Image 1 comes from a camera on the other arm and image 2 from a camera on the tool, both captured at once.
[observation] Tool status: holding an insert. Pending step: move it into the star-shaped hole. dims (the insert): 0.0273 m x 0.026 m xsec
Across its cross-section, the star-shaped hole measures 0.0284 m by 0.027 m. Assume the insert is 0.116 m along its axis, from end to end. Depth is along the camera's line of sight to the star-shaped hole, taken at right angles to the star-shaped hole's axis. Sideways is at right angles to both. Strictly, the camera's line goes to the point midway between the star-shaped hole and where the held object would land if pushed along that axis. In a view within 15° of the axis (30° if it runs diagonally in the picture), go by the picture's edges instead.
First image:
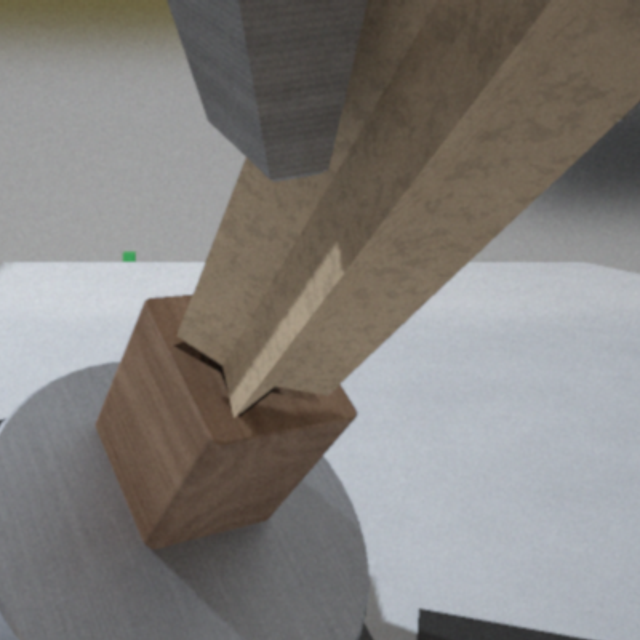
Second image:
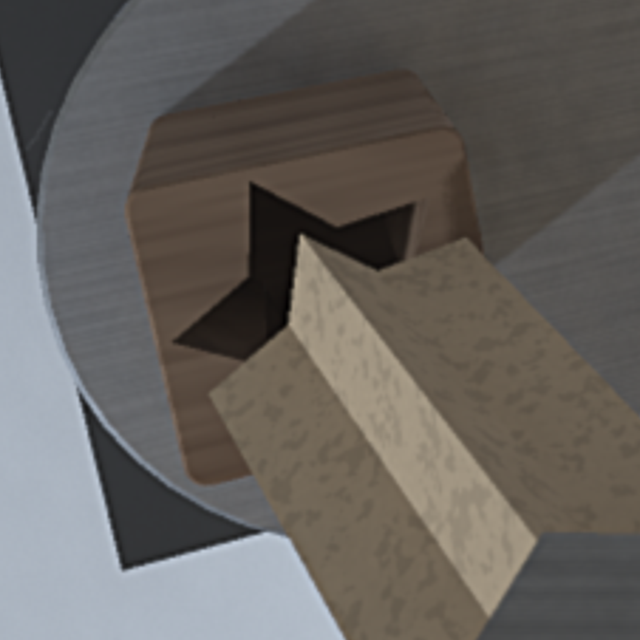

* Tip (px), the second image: x=357, y=343
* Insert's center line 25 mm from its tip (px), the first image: x=307, y=271
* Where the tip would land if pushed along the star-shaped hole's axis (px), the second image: x=352, y=322

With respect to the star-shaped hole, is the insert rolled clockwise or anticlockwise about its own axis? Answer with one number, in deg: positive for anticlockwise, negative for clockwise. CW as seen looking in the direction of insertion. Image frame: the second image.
-3.0

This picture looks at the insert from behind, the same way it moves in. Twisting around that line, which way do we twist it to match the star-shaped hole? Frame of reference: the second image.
Counterclockwise.
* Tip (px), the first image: x=259, y=344
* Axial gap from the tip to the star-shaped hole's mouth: 6.1 mm
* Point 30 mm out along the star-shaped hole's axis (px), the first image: x=330, y=225
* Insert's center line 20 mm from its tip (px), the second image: x=442, y=457

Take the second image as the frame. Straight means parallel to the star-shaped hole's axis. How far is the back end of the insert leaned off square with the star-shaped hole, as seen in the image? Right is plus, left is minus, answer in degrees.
14.1°

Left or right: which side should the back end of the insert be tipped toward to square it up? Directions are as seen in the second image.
Left
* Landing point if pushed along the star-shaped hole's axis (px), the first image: x=245, y=367
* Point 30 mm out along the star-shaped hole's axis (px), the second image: x=346, y=420

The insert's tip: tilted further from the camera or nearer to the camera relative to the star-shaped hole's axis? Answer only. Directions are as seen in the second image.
Nearer

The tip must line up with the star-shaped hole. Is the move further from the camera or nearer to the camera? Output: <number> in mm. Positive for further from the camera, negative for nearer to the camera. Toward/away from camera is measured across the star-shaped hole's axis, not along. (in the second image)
-2.3
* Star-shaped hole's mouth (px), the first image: x=251, y=356
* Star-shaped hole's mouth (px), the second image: x=326, y=306
